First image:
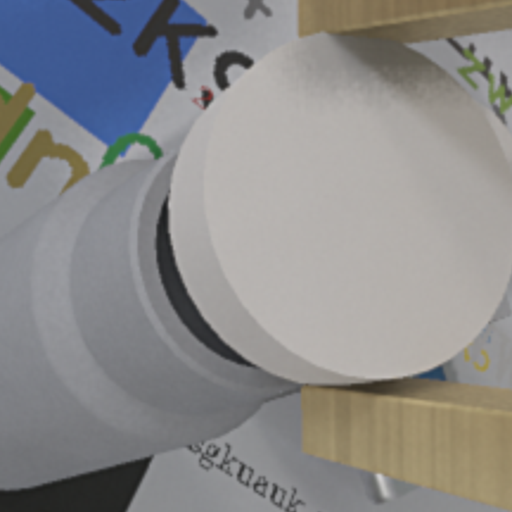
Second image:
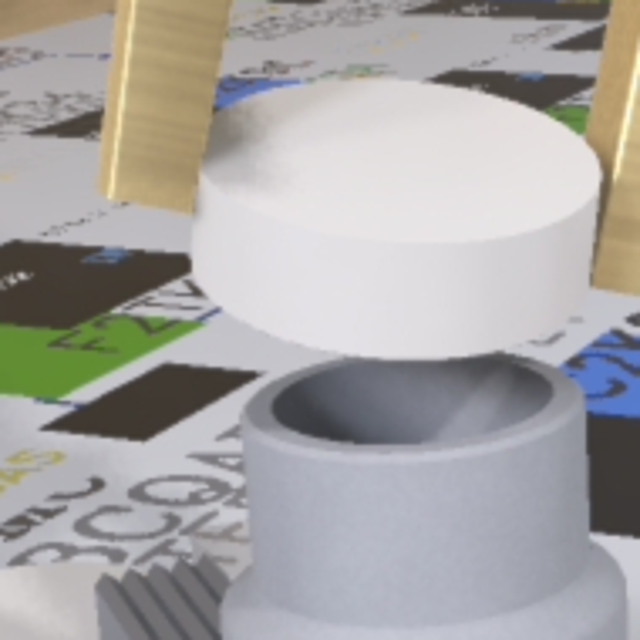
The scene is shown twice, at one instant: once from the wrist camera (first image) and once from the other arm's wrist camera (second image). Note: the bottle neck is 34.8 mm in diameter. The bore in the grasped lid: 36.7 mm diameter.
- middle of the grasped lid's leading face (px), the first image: [326, 222]
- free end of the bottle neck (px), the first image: [255, 258]
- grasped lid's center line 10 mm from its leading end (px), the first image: [364, 204]
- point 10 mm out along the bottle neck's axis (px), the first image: [299, 237]
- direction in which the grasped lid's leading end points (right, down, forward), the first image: [-0.48, 0.19, 0.85]
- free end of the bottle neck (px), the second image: [413, 397]
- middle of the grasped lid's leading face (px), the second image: [392, 266]
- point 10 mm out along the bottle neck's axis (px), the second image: [407, 302]
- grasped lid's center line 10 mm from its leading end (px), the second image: [398, 175]
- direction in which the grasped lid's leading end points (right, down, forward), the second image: [-0.12, 0.88, 0.46]
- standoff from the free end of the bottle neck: 13.3 mm
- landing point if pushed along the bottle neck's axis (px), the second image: [400, 393]
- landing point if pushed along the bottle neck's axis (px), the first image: [265, 251]
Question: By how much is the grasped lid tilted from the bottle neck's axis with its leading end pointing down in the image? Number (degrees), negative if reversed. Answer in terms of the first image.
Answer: 0
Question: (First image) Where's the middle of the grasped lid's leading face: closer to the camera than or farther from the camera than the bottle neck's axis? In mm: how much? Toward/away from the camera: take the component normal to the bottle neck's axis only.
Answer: 2.1 mm farther
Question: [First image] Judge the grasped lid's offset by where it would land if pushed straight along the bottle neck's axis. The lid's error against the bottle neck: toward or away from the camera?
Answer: Away
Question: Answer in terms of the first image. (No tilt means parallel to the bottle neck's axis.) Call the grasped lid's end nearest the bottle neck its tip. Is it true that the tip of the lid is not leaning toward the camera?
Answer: Yes
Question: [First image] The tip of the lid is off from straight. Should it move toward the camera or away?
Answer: toward
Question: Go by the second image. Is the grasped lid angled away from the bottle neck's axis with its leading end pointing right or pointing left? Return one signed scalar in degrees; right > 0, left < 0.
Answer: -7
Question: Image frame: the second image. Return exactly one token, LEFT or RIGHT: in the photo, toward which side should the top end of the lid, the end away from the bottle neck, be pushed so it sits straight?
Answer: LEFT
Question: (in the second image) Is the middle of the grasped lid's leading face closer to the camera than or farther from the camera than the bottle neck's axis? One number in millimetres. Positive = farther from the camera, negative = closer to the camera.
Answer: 1.7
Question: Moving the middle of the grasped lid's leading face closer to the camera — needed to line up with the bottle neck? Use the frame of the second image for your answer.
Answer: yes
